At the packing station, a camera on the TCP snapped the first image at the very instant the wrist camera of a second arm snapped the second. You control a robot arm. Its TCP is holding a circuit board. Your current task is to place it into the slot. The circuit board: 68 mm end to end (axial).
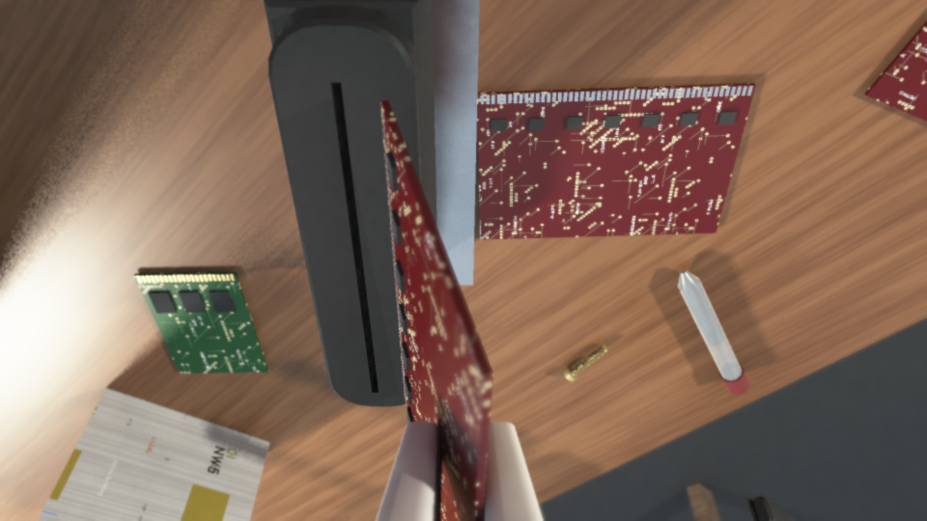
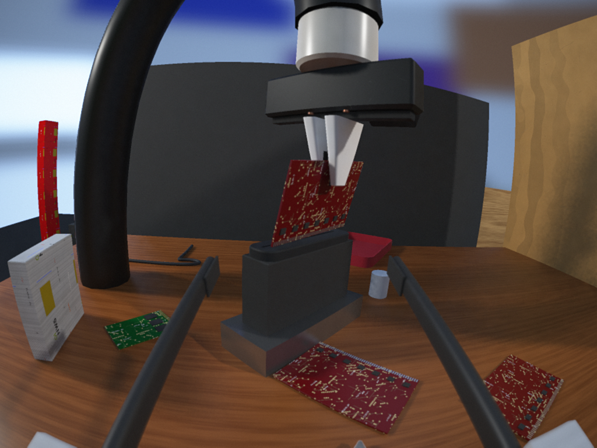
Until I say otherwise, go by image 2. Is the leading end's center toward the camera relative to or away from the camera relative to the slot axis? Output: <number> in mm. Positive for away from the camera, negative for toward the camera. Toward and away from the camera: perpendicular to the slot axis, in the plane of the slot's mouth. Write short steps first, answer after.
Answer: Image 2: leading end at (312, 235), slot at (303, 238)
Image 1: leading end at (398, 280), slot at (359, 268)
Let g be the gap along the axis, d the offset away from image 2's camera, and s the offset to the right in image 2
s ≈ 8.1 mm
In image 2 it looks 3.1 mm out along the axis: 0.97 g + 0.24 d = 3.1
In image 1 it looks 9.7 mm across the axis (right is positive): -0.78 d + 0.63 s = 9.7
Solving: g = 4.7 mm, d = -5.9 mm
So: -5.9
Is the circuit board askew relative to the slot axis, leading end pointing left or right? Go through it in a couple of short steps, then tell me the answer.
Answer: Leading end at (312, 235)
50 mm back along its center line: (327, 181)
If it were straight, that would be at (316, 177)
The difference has a component of 11.1 px right
At about 1.2 px/mm, that's 11.1 / 1.2 = 9.2 mm
Its back end leans asin(9.2 / 50) = 11° that way, so its leading end points left
So: left
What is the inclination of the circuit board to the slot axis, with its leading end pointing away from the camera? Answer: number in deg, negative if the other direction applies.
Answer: 12
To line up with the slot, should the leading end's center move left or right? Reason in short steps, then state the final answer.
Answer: Leading end at (312, 235), slot at (303, 238)
Gap along the axis ≈ 4.7 mm
Pushed straight in, it lands at (311, 240)
Its miss has a component of 9.1 px right
Scale that way ≈ 1.12 px/mm
Offset = 9.1 / 1.12 = 8.1 mm
So: left
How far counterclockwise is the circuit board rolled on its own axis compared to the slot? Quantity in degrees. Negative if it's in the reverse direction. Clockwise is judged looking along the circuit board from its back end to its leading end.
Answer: 0
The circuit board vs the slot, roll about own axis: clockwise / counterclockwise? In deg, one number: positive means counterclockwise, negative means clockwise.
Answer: 0
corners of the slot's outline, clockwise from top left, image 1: (331, 92), (342, 92), (378, 388), (371, 388)
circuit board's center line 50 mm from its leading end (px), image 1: (450, 458)
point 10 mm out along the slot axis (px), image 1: (354, 295)
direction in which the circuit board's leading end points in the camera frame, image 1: [-0.27, -0.67, 0.69]
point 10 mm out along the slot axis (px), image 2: (303, 227)
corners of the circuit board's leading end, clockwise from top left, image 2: (273, 245), (340, 226), (342, 226), (274, 246)
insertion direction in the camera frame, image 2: [-0.06, 0.98, 0.20]
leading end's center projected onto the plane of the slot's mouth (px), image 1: (399, 267)
